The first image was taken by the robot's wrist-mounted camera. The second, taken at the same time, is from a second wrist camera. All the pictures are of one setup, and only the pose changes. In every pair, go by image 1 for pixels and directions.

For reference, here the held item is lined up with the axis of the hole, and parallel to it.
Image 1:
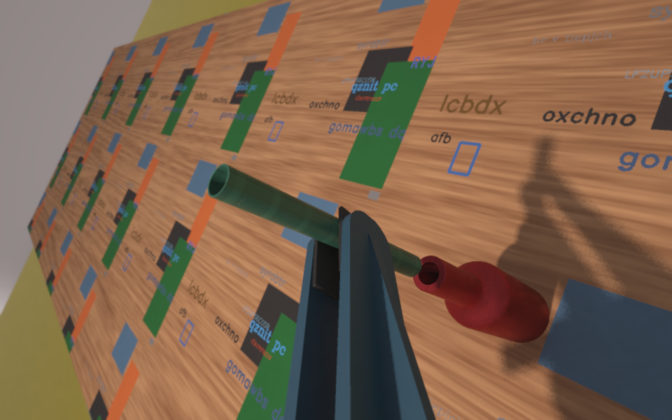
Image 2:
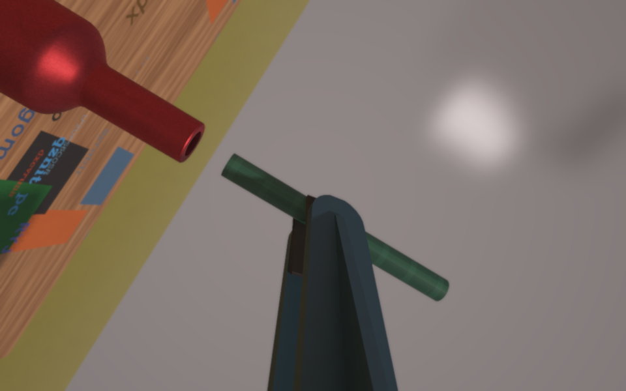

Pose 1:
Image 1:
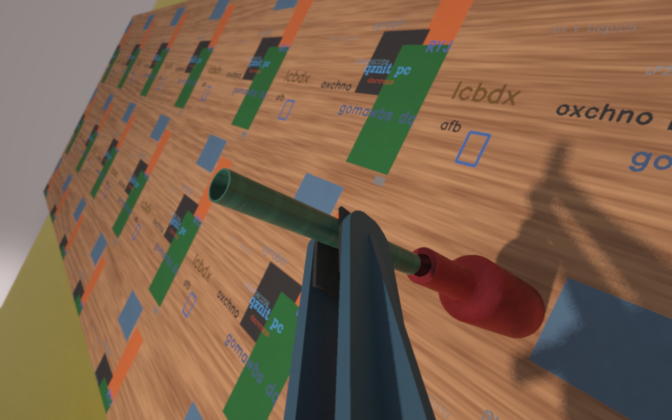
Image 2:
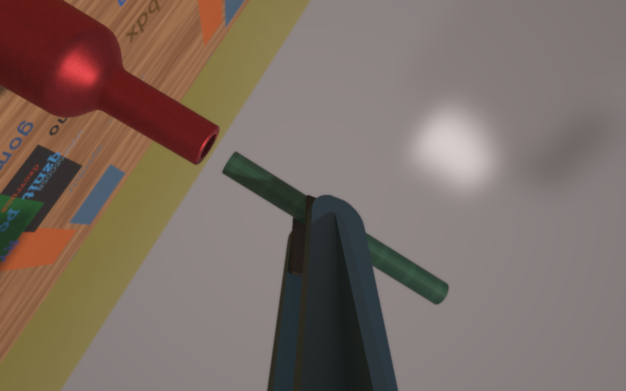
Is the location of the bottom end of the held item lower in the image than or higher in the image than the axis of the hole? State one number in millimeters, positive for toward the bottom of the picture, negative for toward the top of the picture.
+1.1
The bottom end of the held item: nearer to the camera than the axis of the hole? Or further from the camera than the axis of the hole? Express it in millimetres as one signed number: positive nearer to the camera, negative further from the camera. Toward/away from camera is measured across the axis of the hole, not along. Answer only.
+1.1

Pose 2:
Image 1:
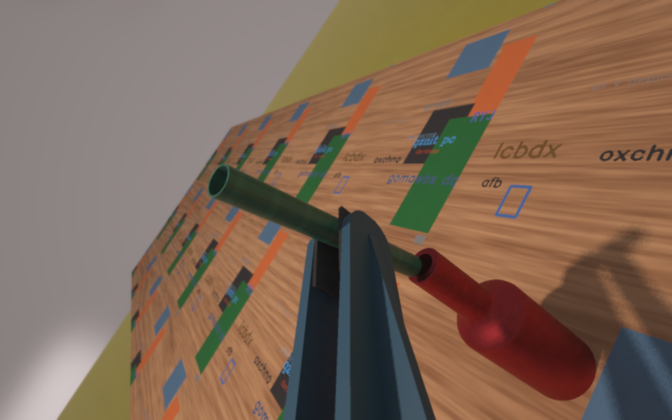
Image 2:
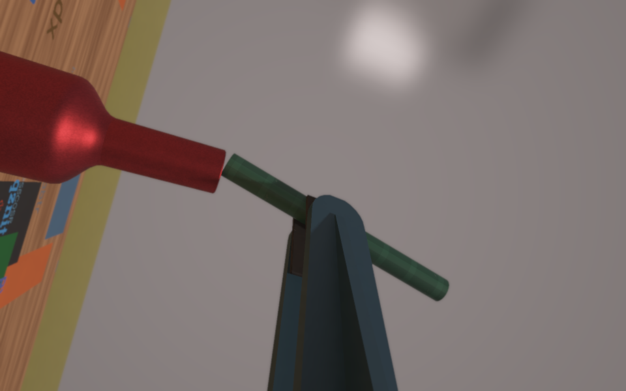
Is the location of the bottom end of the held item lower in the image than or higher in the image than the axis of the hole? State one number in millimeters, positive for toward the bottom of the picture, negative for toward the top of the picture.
+2.4
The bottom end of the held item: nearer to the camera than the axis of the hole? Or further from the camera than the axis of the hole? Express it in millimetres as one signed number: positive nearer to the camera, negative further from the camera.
-2.3
